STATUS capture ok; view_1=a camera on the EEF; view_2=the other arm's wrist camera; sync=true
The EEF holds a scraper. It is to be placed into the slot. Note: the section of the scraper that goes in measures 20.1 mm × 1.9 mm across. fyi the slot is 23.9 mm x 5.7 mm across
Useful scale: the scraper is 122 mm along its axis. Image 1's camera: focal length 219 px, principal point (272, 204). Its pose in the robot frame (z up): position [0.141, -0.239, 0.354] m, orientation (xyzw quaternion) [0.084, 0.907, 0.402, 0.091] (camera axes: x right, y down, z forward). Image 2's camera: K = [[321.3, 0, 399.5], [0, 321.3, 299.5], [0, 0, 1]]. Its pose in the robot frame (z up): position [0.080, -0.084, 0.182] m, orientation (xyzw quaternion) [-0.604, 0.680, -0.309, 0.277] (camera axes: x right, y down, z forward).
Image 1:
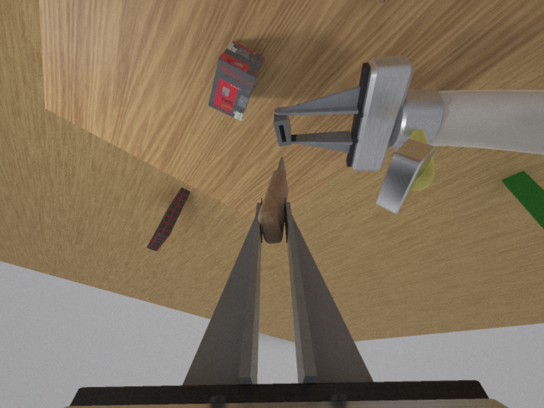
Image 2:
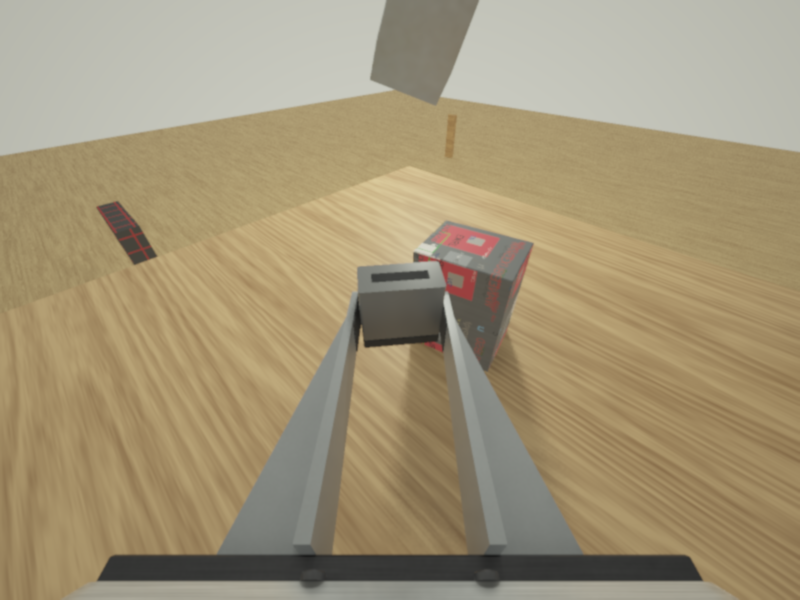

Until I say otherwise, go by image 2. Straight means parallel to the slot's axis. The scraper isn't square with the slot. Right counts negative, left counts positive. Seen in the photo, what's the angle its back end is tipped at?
-19.3°
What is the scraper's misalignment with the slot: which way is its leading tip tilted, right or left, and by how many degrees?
Left, 19.3 degrees
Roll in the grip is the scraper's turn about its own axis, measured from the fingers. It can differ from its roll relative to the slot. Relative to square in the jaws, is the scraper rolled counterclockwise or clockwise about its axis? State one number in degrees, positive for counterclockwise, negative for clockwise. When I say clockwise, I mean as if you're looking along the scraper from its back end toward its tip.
12.1
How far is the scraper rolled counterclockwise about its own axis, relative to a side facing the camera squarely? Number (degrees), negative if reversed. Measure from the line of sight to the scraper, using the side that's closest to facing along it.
12.7
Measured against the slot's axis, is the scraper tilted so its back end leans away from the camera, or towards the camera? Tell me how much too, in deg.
away, 2.2°
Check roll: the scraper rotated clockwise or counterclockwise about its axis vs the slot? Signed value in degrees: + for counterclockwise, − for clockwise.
2.0
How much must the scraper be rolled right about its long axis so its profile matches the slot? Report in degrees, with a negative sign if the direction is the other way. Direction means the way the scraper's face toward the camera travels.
-2.0
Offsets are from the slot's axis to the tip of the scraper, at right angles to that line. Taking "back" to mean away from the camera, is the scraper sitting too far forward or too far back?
too far forward
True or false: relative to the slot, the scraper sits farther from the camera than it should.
False
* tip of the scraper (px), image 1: (284, 164)
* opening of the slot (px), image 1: (282, 133)
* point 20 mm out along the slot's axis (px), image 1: (282, 142)
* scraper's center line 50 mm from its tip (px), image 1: (280, 182)
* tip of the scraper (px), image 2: (403, 93)
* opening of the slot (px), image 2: (400, 276)
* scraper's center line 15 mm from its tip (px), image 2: (425, 22)
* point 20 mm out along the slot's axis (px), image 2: (400, 234)
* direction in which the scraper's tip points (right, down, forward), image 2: [-0.34, 0.70, 0.63]
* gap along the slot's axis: 65.0 mm
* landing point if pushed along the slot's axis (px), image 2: (401, 280)
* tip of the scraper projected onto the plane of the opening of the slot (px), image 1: (284, 133)
